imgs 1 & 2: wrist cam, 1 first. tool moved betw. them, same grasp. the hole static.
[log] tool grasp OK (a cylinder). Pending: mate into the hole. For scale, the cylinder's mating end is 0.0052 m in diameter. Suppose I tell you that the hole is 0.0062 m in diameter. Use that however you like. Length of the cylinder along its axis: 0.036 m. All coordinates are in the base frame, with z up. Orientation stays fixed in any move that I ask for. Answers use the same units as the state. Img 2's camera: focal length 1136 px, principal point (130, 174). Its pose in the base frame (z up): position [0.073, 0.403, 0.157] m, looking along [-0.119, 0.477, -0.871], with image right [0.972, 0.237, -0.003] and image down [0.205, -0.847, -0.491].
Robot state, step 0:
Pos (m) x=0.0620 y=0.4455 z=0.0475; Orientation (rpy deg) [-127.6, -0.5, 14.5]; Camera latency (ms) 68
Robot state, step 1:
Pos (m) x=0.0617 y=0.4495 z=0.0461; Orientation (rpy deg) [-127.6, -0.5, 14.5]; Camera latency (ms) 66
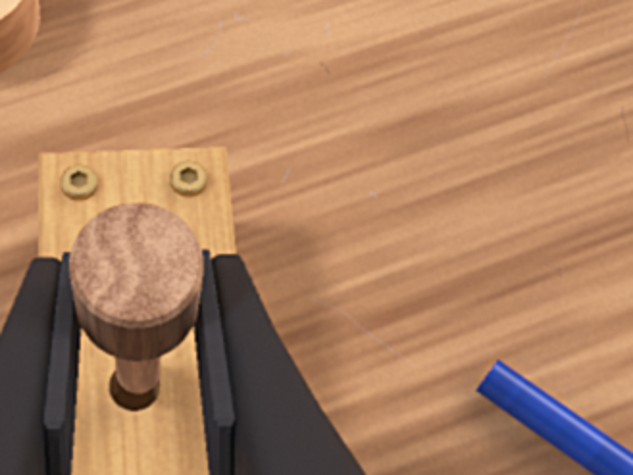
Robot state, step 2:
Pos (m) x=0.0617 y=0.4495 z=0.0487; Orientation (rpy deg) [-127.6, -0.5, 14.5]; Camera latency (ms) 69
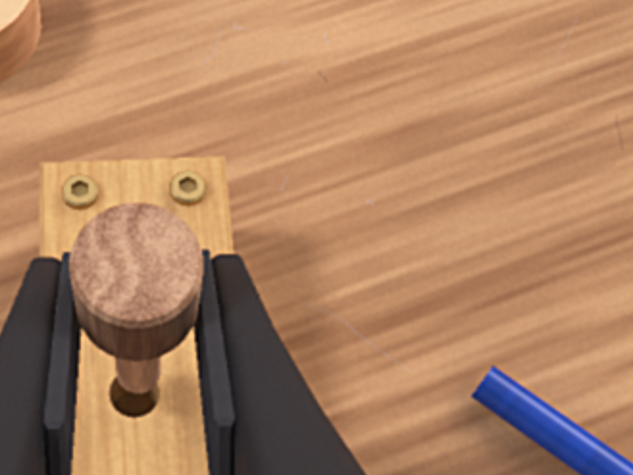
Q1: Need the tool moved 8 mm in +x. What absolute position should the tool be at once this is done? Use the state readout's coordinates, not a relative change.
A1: x=0.0697 y=0.4495 z=0.0487

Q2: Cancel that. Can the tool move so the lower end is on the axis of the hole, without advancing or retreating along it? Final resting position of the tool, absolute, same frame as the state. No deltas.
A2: x=0.0613 y=0.4491 z=0.0487
